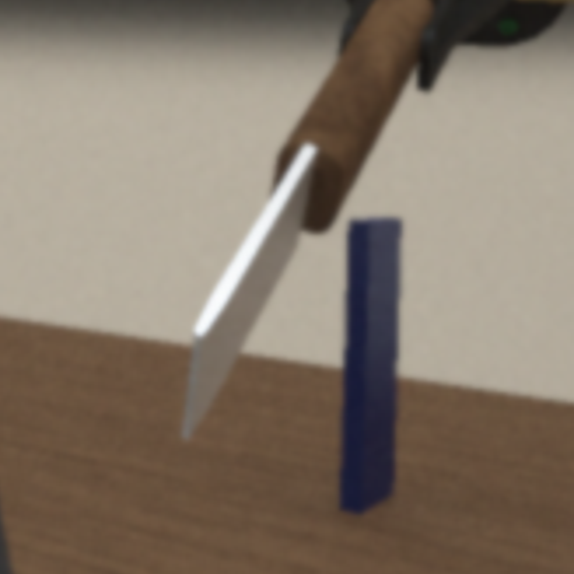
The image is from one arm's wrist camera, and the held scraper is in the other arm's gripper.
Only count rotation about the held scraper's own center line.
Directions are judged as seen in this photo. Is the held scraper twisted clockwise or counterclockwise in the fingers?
clockwise

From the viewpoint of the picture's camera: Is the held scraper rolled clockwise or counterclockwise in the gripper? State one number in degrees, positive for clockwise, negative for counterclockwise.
9

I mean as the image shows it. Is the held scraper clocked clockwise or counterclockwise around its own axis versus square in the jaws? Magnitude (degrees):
clockwise, 9°
